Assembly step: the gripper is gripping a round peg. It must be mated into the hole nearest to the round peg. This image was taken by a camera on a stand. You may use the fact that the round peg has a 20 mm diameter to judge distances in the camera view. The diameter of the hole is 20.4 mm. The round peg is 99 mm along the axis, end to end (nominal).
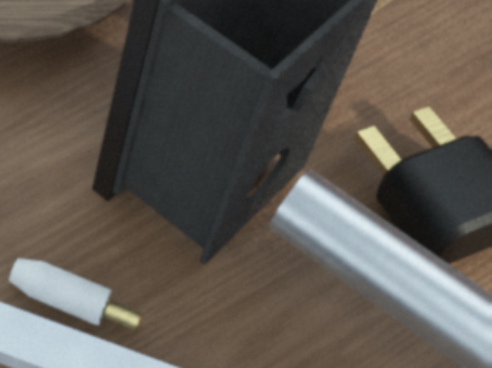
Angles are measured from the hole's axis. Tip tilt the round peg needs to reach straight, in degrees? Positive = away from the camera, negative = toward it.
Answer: +5.2°
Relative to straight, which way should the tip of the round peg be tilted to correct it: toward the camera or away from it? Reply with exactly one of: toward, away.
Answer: away
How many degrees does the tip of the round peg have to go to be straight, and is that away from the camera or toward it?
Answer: 5.2°, away from the camera
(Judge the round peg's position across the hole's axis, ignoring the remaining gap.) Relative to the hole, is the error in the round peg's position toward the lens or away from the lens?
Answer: Toward the lens
